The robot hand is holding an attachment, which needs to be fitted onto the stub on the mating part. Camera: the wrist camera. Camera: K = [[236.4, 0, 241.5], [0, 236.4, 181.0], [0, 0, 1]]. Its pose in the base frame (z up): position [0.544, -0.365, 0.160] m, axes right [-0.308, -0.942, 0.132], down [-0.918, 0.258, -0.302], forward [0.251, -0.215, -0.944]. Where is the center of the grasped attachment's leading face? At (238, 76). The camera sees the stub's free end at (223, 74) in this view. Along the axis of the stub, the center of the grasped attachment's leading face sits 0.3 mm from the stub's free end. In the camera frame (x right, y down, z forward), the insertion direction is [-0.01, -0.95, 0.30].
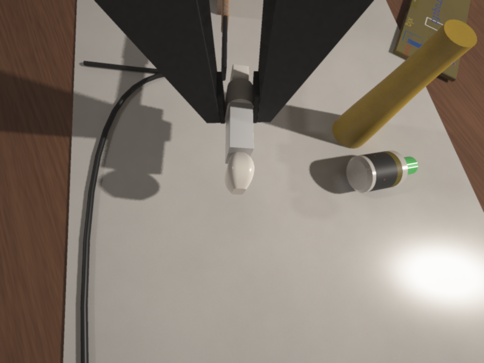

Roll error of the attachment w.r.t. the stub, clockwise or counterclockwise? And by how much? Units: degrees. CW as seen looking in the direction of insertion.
Clockwise, 2.0°
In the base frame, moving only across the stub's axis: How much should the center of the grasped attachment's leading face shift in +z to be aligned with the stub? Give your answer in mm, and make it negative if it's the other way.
+0.5
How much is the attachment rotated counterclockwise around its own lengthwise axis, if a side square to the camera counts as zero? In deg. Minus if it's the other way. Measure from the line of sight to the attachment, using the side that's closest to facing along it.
-8.9
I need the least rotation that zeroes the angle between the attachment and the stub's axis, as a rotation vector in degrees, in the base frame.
[0, 0, 0]
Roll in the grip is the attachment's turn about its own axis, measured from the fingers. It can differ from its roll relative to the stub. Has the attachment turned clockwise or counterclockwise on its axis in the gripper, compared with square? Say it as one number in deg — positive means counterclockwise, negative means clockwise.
-9.5
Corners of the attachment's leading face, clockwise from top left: (232, 63), (248, 65), (243, 88), (228, 86)
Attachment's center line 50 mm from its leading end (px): (238, 171)
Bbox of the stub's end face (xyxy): [222, 67, 225, 80]
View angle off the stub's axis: 48.0°
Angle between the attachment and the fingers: 89.9°
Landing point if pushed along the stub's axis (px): (238, 76)
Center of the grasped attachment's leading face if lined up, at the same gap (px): (223, 74)
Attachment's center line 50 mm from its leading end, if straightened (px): (238, 171)
